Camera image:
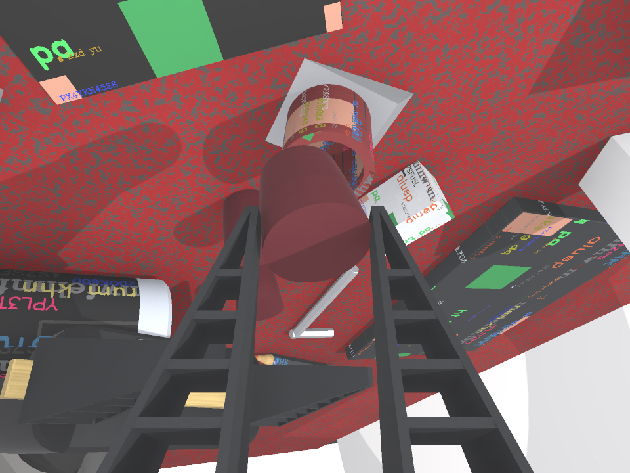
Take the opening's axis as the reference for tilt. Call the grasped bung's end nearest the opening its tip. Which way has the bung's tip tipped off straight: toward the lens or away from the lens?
Away from the lens, by 4°.
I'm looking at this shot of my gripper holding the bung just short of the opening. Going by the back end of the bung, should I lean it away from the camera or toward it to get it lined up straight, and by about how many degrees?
Away from the camera, 4°
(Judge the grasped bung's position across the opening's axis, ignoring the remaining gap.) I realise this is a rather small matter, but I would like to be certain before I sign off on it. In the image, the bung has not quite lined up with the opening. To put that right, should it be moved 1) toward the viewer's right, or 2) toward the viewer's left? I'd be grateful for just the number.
1
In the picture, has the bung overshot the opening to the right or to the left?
It has overshot to the left.
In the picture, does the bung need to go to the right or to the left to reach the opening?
It needs to go to the right.
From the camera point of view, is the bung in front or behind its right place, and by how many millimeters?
In front, 13.7 mm
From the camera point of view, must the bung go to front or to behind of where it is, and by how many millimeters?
To behind, 13.7 mm
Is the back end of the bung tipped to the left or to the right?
right
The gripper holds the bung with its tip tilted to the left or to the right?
The tip is tilted to the left.
